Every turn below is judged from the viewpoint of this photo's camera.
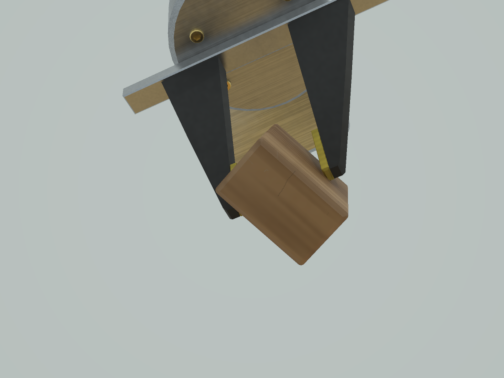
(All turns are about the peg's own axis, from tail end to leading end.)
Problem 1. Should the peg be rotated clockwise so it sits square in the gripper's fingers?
yes
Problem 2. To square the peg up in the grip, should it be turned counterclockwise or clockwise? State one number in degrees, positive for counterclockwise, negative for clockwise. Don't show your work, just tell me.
-26
